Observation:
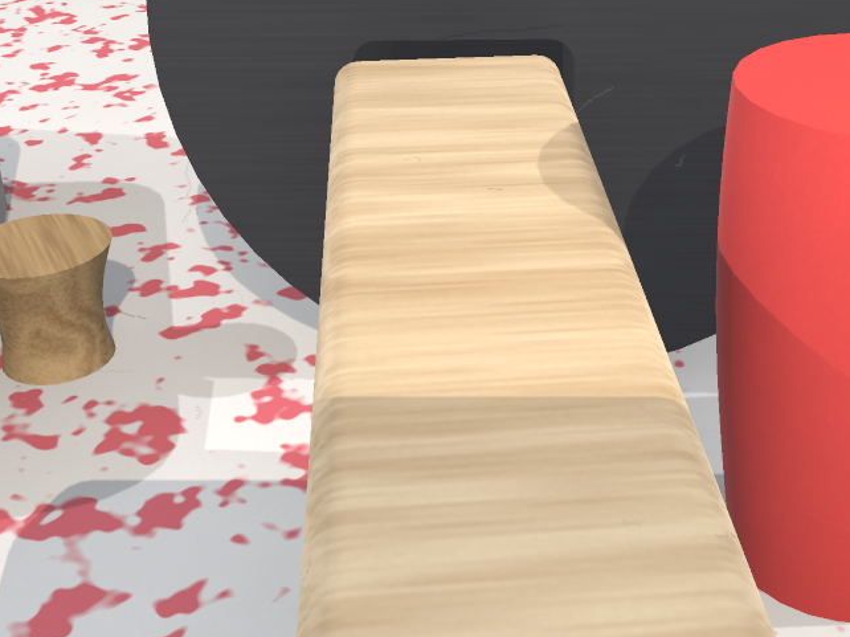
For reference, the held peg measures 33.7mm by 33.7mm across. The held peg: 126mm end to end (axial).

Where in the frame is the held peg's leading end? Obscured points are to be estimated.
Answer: (449, 159)
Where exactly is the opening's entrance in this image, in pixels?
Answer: (465, 144)
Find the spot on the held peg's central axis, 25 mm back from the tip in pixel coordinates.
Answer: (459, 231)
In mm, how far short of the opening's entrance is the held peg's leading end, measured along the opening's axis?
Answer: 4 mm
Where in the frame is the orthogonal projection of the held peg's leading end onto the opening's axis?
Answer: (464, 153)
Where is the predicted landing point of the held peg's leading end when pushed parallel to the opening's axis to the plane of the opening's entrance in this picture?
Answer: (451, 150)
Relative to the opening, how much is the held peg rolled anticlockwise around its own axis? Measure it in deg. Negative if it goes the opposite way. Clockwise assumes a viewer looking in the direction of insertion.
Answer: 0
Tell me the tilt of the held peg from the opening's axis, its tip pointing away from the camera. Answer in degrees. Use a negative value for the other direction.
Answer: 0
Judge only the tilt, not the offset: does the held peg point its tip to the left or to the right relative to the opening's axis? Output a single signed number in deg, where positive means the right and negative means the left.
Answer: -6
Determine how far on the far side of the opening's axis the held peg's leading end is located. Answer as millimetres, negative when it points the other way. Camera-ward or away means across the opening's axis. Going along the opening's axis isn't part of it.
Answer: 1
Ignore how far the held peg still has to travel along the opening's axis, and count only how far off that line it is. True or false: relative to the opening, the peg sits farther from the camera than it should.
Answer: True
